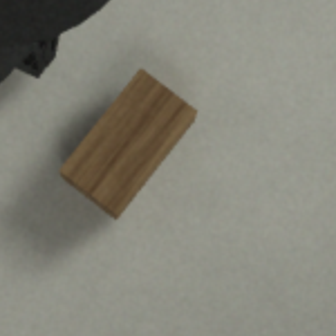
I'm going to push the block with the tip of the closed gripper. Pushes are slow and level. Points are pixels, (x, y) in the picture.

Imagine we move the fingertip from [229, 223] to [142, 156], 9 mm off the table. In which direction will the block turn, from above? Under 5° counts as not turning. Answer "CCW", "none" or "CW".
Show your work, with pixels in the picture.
In the picture, it goes mostly left.
The center of mass is at [128, 145].
The push's line passes through the center of mass.
Pushing left, through the center of mass, slides it with almost no turn.
Answer: none
